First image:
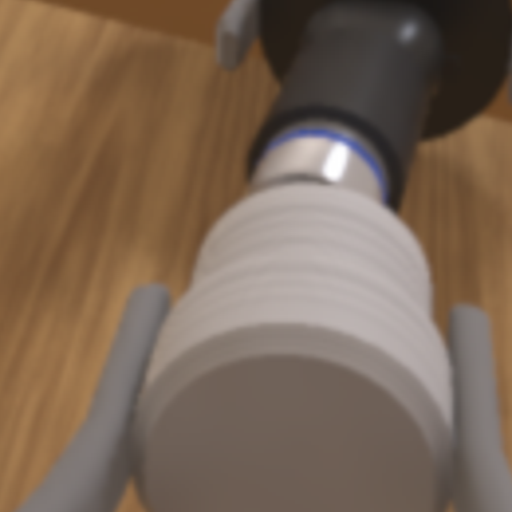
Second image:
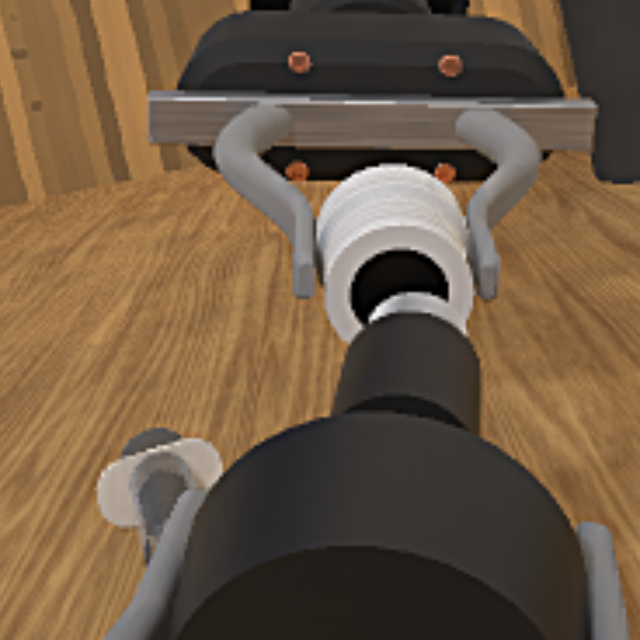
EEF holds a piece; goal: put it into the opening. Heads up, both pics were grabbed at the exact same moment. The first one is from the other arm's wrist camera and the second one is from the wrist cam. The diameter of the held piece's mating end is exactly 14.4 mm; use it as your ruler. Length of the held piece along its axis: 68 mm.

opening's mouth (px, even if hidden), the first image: (312, 289)
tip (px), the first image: (303, 232)
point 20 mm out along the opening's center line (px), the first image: (325, 179)
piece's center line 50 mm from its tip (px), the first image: (380, 33)
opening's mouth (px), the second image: (399, 294)
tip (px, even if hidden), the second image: (416, 337)
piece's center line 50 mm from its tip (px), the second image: (385, 574)
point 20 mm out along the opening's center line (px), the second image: (409, 361)
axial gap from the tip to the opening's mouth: 11 mm
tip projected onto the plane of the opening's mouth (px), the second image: (410, 301)
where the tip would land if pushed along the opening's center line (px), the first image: (293, 298)

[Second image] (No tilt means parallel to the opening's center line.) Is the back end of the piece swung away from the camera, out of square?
No

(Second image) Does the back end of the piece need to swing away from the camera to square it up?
Yes

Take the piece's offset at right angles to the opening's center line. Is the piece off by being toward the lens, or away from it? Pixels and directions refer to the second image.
Away from the lens, 1 mm.

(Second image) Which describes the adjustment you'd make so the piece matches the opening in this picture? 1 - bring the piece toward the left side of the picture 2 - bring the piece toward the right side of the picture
1

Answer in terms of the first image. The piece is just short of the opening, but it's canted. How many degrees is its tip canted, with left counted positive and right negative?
+8°

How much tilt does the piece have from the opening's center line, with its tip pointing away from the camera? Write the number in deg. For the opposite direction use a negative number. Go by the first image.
2
